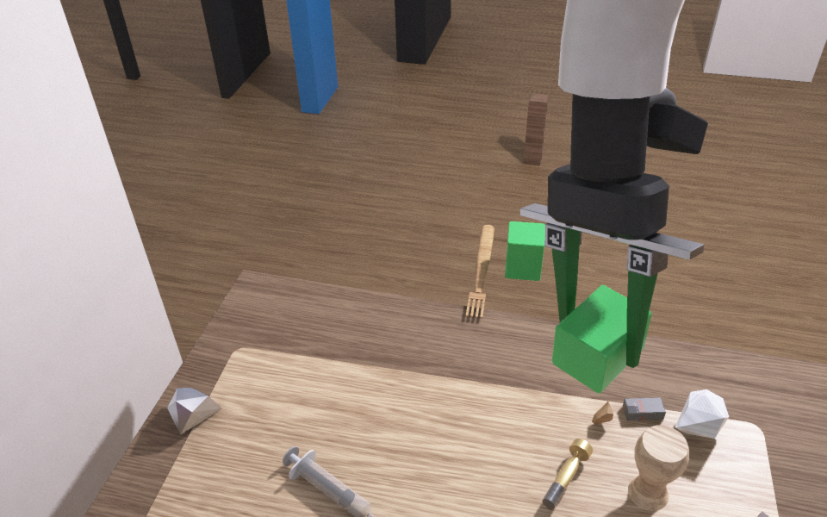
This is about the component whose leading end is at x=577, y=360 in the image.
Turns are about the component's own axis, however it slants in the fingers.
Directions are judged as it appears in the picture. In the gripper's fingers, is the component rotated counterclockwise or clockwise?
Clockwise
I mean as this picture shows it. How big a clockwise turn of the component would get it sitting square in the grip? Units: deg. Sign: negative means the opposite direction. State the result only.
-15
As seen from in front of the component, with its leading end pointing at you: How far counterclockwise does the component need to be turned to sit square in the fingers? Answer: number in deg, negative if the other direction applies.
15
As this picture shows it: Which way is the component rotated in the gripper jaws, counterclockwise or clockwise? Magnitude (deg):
Clockwise, 15°
